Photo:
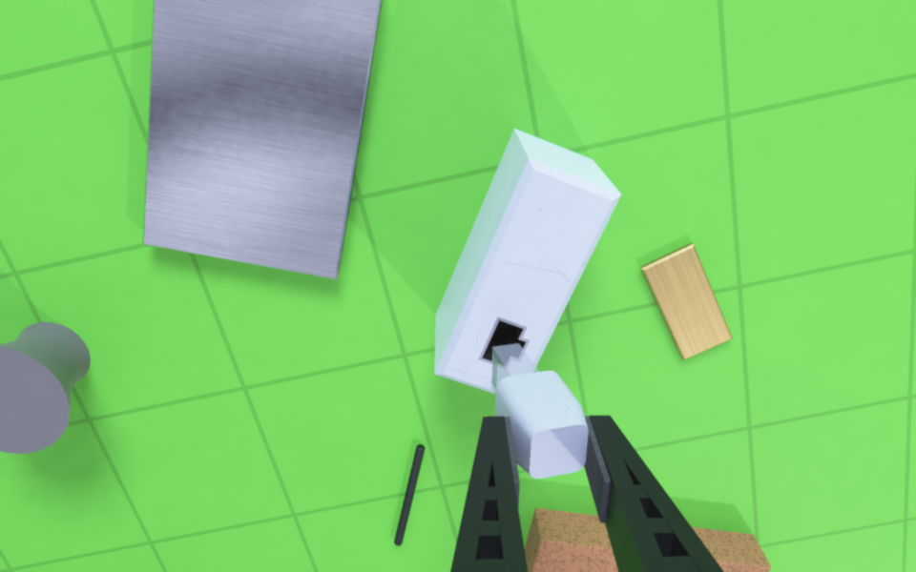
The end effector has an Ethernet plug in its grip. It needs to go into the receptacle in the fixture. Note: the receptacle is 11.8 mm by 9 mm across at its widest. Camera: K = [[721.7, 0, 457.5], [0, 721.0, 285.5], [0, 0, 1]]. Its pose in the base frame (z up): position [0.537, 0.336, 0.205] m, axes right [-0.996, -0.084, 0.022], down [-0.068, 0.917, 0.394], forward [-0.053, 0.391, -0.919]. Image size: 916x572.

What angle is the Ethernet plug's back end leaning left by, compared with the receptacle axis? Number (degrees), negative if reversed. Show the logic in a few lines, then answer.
Tip at x=504, y=365
30 mm back along its center line: x=551, y=440
If it were straight, that would be at x=516, y=439
The difference has a component of 34.4 px right
At about 4.94 px/mm, that's 34.4 / 4.94 = 7.0 mm
Its back end leans asin(7.0 / 30) = 13° that way, so its tip points left
Final answer: -13

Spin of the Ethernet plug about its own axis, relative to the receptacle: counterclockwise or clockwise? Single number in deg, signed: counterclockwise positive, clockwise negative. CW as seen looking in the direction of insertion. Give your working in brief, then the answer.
Across its tip, its midline runs from x=487, y=368 to x=521, y=363
Matched to the receptacle, that would run from x=488, y=362 to x=520, y=369
So it's rolled about 21° counterclockwise
Final answer: +21

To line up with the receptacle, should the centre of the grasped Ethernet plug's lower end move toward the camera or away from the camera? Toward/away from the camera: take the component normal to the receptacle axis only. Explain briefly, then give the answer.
Tip at x=504, y=365, receptacle at x=502, y=343
Gap along the axis ≈ 15.2 mm
Pushed straight in, it lands at x=499, y=336
Its miss has a component of 7.1 px toward the camera
Scale that way ≈ 3.41 px/mm
Offset = 7.1 / 3.41 = 2.1 mm
Final answer: Away

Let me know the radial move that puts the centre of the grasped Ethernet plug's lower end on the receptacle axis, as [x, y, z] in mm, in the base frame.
[-0.9, 1.9, 0.0]

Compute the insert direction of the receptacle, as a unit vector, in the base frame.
[0.00, 0.00, -1.00]

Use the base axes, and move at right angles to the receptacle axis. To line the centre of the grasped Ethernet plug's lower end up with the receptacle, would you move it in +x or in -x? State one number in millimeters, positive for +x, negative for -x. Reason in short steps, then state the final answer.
Move right ≈ 0.4 mm, along [-0.97, -0.25, 0.00]
Move away from the camera ≈ 2.1 mm, along [-0.25, 0.97, 0.00]
x: 0.4 × -0.97 + 2.1 × -0.25 = -0.9 mm
Final answer: -0.9

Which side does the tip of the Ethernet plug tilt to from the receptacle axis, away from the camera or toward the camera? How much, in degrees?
Toward, 4 degrees

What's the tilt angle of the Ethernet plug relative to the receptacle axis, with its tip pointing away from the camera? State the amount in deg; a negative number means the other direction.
-4

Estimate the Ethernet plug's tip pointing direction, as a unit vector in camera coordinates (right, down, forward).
[-0.26, -0.41, 0.87]

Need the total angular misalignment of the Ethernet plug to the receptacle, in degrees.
14 degrees
